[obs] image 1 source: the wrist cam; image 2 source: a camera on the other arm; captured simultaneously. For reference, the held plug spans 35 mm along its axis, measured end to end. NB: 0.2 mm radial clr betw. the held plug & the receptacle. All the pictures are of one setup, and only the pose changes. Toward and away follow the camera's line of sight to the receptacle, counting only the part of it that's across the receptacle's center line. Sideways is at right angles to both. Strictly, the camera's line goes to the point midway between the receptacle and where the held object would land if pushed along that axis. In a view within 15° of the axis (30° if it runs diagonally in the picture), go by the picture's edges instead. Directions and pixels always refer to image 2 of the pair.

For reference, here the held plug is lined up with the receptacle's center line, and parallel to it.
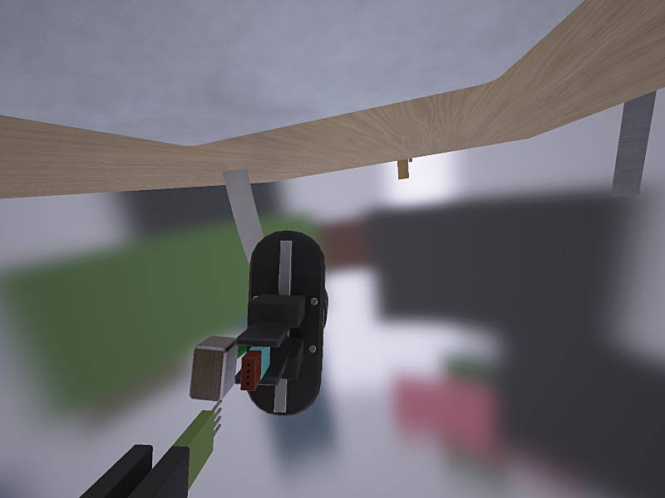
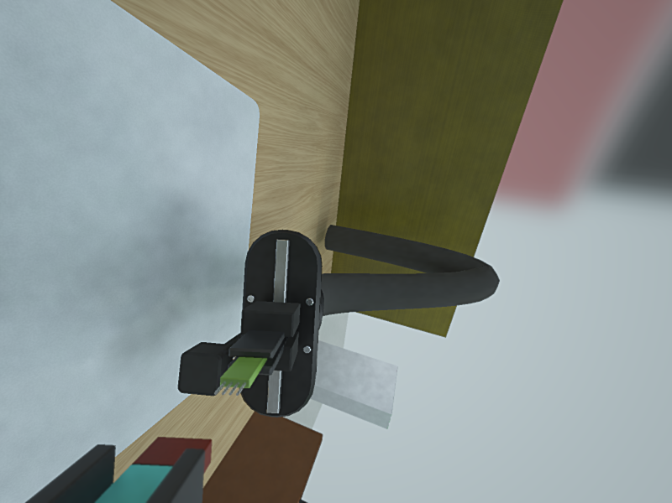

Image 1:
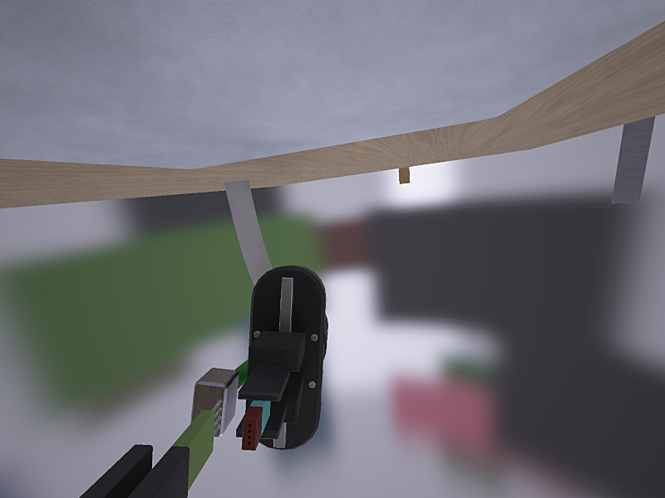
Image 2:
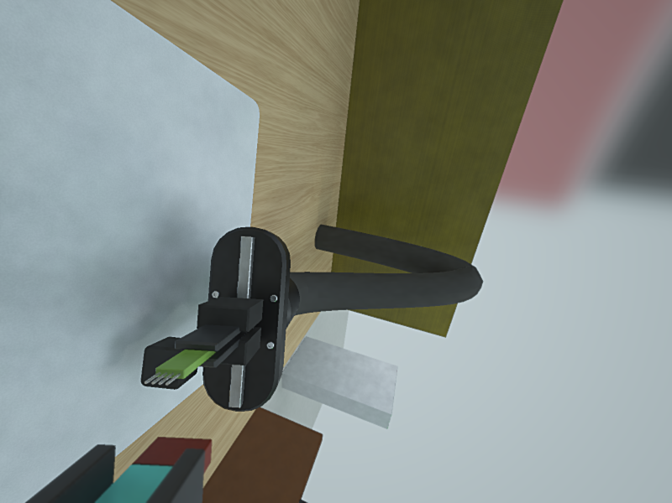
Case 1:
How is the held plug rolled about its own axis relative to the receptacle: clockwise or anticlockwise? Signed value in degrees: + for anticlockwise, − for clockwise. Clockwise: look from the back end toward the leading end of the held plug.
1

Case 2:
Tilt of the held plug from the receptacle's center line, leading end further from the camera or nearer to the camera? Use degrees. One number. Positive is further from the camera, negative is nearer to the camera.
0

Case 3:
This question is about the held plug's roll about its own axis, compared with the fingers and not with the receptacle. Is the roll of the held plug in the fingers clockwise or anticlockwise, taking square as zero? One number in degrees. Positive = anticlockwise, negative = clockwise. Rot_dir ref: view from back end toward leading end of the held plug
0

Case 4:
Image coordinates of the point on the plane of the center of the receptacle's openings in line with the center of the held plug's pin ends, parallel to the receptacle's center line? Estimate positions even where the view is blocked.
(78, 440)

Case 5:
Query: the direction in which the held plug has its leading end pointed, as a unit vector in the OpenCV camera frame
[0.01, -0.01, -1.00]

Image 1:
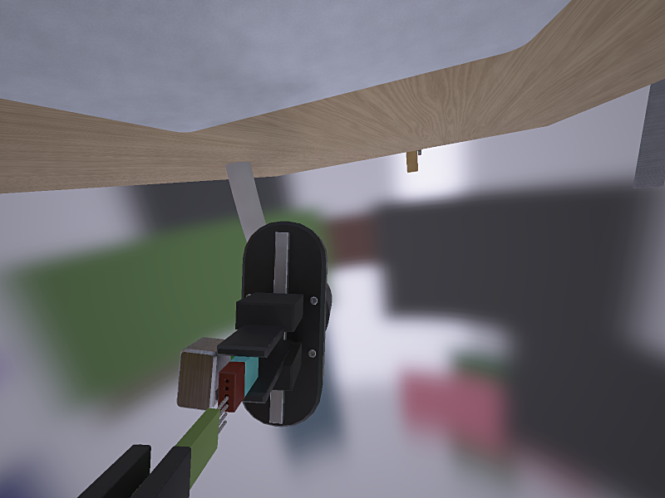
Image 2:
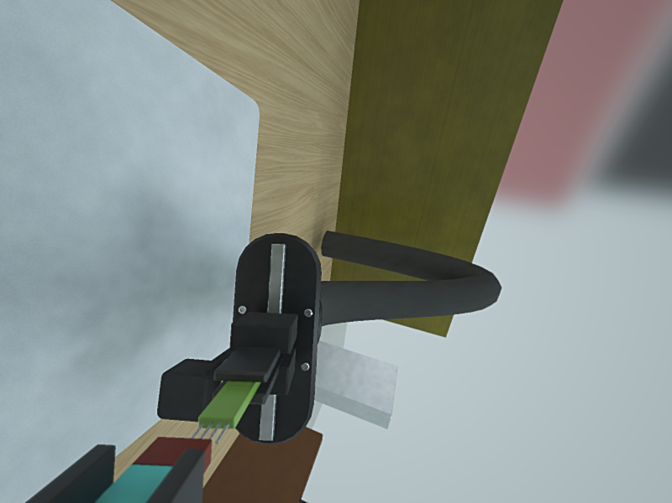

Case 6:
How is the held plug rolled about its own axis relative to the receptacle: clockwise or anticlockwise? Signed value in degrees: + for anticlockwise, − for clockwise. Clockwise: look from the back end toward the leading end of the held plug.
-3

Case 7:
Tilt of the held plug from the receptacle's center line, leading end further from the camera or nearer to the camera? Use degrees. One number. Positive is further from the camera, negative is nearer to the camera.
2

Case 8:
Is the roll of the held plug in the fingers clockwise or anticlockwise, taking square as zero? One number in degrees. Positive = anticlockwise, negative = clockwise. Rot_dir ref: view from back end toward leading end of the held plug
-3

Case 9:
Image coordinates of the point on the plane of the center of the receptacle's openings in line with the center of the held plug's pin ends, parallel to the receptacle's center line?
(189, 461)

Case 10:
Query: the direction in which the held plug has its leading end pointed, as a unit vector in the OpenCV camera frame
[-0.01, 0.02, -1.00]

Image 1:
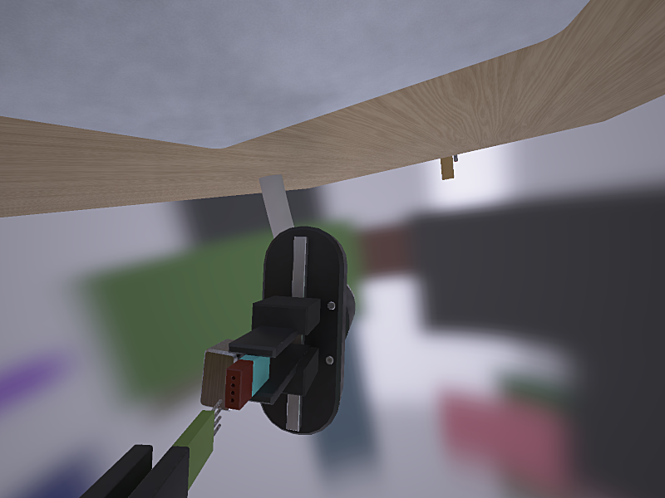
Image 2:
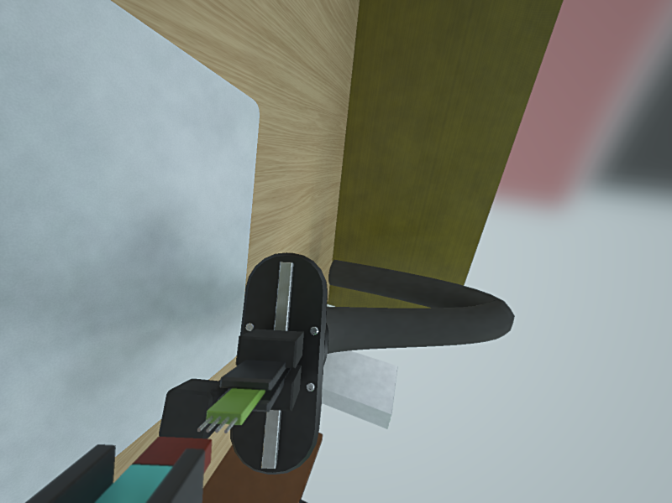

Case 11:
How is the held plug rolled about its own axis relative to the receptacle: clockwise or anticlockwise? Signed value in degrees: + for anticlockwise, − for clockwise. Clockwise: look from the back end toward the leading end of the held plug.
0

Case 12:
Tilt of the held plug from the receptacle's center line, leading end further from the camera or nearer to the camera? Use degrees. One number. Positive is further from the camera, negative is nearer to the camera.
-7

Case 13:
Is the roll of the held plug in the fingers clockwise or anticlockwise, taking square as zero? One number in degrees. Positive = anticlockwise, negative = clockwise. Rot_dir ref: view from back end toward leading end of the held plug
0

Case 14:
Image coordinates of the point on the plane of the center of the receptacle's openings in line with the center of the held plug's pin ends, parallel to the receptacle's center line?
(198, 451)

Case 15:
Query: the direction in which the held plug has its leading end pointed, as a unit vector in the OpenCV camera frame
[0.00, -0.18, -0.98]

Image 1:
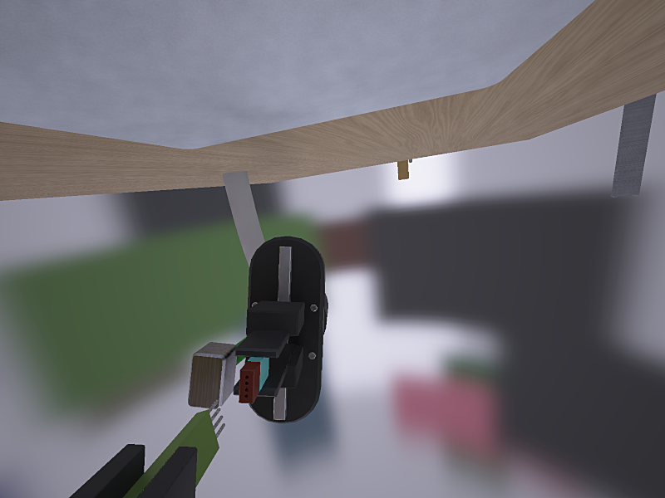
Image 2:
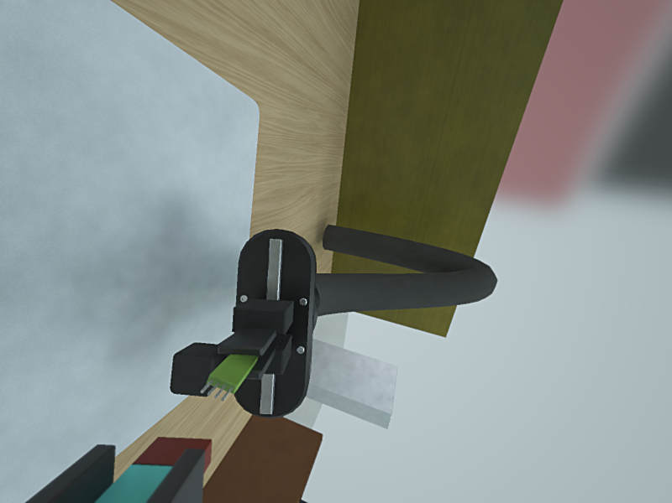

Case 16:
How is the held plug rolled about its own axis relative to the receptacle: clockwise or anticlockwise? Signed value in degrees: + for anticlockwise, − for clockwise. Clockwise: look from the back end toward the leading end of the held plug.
19

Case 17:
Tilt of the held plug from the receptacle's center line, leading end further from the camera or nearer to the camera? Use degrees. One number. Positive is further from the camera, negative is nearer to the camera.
0

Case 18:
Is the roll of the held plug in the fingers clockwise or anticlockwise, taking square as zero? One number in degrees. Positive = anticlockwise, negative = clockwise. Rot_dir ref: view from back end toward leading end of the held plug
19

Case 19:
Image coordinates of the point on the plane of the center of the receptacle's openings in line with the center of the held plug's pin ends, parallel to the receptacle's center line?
(167, 448)

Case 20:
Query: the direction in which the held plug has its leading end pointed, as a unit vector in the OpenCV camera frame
[0.01, -0.01, -1.00]
